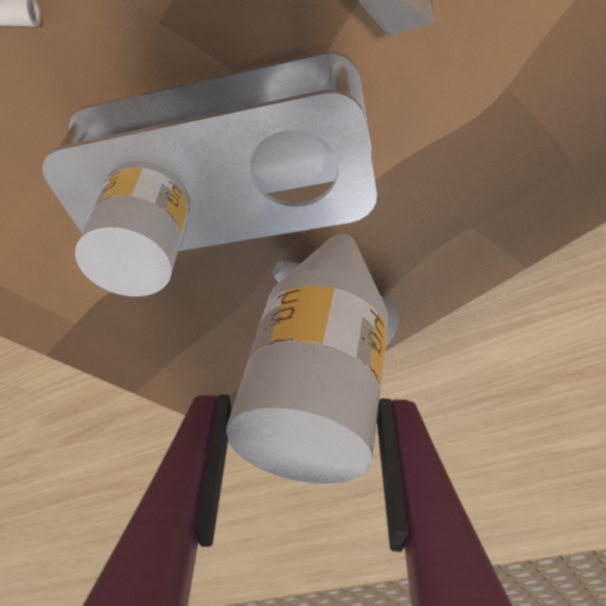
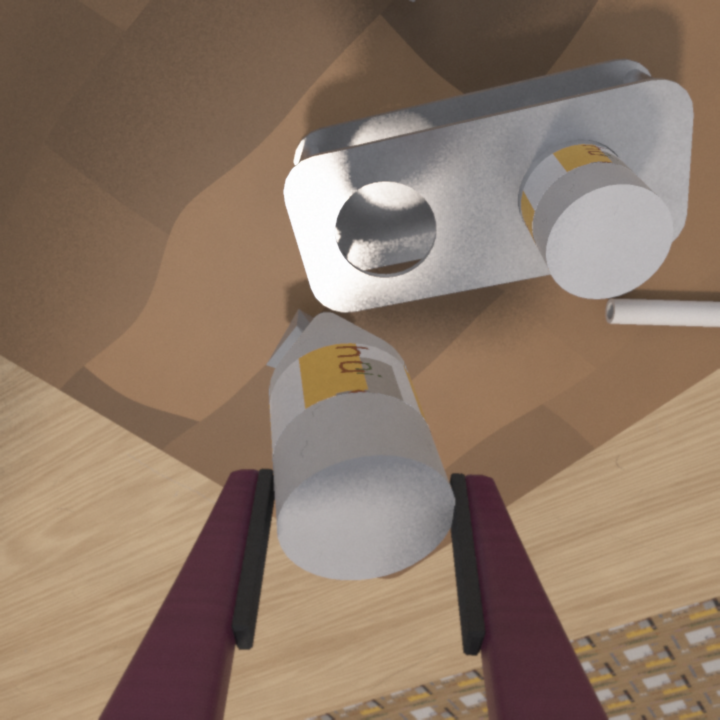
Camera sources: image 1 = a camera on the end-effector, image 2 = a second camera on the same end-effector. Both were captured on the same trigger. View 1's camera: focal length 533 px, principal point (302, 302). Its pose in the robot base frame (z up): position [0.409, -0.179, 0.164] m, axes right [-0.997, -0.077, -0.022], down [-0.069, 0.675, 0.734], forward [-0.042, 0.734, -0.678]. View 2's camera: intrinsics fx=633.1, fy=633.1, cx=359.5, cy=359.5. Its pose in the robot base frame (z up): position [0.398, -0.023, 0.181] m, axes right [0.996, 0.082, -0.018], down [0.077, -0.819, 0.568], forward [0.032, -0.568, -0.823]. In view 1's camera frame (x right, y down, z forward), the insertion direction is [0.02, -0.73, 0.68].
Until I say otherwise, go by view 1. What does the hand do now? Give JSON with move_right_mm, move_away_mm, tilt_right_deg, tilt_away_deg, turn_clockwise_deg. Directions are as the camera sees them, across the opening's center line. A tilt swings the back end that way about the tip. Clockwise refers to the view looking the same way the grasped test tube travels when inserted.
{"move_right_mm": -13.2, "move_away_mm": 4.8, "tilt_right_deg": 10, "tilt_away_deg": 0, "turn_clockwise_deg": 0}
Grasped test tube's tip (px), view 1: (342, 244)
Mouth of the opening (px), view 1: (293, 170)
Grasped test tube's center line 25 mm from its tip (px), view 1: (325, 321)
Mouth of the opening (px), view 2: (385, 232)
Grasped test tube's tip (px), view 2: (326, 325)
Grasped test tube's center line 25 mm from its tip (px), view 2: (341, 396)
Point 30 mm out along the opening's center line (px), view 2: (387, 286)
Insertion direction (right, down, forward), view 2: [0.02, -0.57, 0.82]
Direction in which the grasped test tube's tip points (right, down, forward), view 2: [-0.15, -0.56, 0.81]
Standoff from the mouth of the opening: 3.86 cm
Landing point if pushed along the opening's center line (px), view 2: (335, 249)
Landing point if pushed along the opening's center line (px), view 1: (338, 156)
